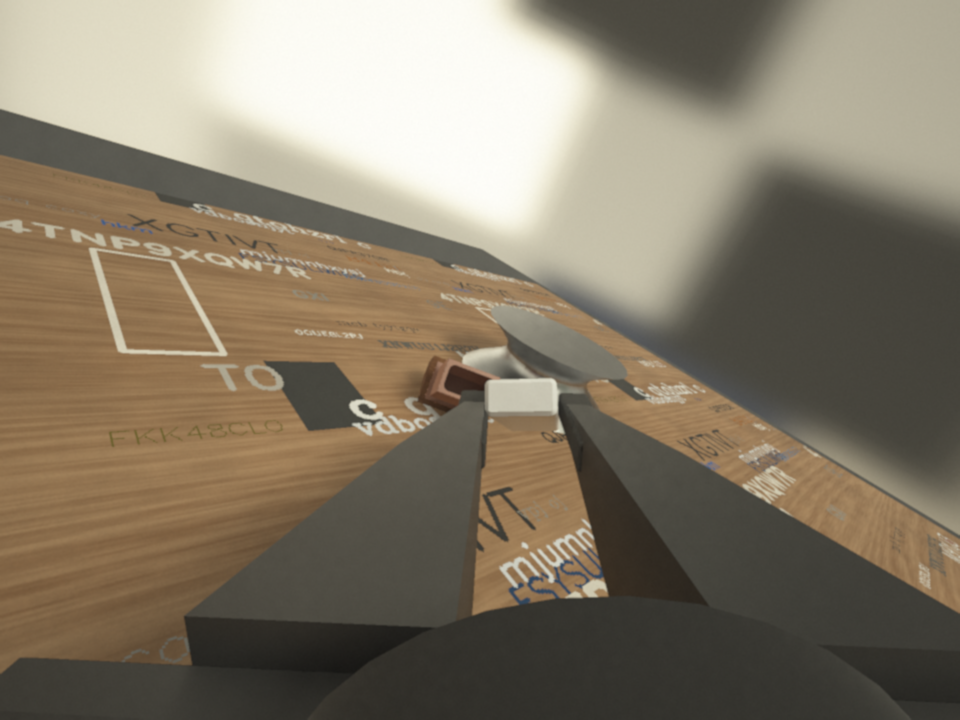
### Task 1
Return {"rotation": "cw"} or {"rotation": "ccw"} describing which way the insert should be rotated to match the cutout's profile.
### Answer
{"rotation": "cw"}

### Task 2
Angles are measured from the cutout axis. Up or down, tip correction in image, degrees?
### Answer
Up 4°

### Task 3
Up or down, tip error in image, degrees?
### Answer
Down 4°

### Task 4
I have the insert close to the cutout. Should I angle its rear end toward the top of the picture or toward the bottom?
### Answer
Bottom

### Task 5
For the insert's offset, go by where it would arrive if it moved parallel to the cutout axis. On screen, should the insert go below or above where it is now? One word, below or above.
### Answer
above

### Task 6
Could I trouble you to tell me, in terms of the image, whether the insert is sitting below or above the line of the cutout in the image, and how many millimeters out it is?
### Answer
Below, 17 mm

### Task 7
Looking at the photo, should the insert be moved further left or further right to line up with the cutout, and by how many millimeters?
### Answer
Further left, 21 mm

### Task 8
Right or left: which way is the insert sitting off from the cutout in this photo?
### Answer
right

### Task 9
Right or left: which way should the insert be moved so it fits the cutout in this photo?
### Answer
left

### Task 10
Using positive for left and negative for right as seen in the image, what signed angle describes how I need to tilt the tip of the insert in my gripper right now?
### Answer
23°

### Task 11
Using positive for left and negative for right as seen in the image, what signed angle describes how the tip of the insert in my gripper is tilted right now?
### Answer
-23°

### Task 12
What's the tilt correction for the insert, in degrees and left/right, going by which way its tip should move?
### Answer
23° left
